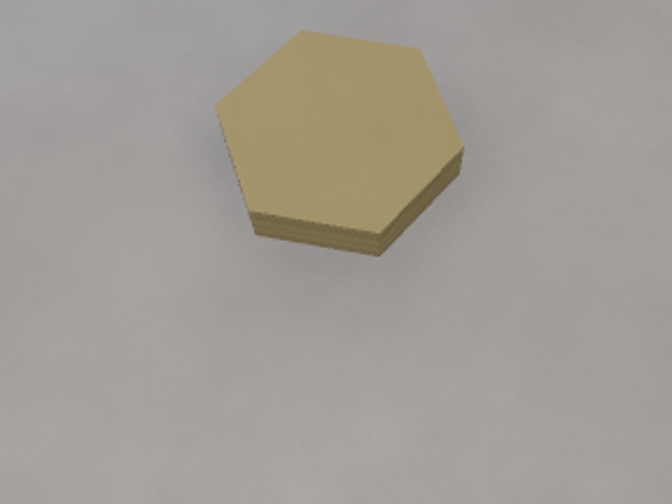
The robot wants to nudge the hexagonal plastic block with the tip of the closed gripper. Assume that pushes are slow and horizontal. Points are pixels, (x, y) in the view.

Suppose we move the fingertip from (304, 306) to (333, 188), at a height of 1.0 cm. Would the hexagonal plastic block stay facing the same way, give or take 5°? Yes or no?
Yes
